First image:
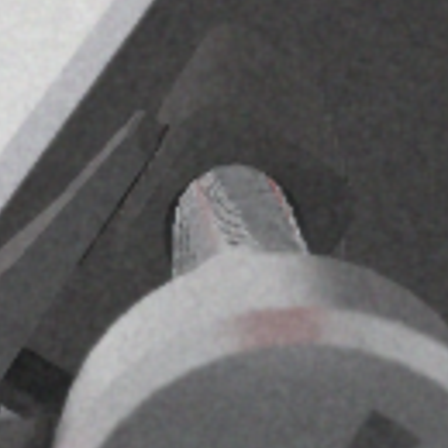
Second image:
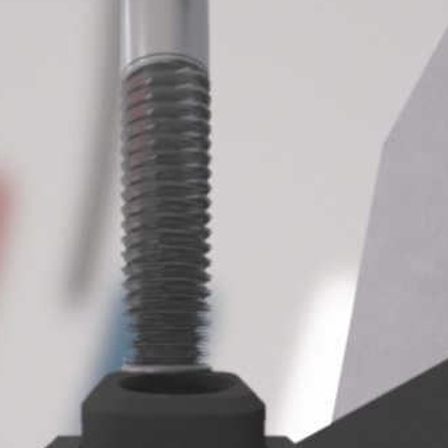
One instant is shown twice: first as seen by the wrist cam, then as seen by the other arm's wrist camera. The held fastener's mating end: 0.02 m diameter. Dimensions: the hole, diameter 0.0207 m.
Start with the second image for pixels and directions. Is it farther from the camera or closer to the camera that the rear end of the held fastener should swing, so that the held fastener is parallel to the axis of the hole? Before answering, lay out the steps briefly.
If it were straight, the held fastener would be seen about 81° from end-on
It's seen about 87° from end-on
Its rear end leans 87 - 81 = 6° farther from the camera, so its tip points closer to the camera
So: closer
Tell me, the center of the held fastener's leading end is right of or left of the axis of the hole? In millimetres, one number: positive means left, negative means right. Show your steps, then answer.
Tip at (167, 371), hole at (176, 382)
Gap along the axis ≈ 1.9 mm
Pushed straight in, it lands at (167, 380)
Its miss has a component of 9.2 px left
Scale that way ≈ 4.76 px/mm
Offset = 9.2 / 4.76 = 1.9 mm
So: 1.9
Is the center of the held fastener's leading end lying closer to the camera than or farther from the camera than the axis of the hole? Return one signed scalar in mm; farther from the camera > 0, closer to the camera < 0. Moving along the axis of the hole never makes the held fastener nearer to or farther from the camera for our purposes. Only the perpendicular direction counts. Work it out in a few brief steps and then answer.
The second image: tip at (167, 371), hole at (176, 382)
The first image: tip at (233, 219), hole at (234, 234)
Let g be the gap along the axis, d the offset away from the second image's camera, and s the offset to the right in the second image
s ≈ -1.9 mm
In the second image it looks 2.3 mm out along the axis: 0.98 g + 0.18 d = 2.3
In the first image it looks -2.5 mm out along the axis: 0.3 g - 0.82 d + 0.49 s = -2.5
Solving: g = 1.9 mm, d = 2.6 mm
So: 2.6
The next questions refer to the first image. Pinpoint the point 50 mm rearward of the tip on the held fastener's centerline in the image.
(247, 296)
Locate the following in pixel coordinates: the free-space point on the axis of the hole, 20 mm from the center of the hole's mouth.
(231, 272)
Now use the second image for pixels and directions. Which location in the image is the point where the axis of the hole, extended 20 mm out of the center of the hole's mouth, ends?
(176, 285)
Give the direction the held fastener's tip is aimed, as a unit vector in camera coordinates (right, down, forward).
[0.01, 1.00, -0.04]
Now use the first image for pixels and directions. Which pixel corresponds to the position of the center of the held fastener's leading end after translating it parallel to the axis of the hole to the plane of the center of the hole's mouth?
(233, 216)
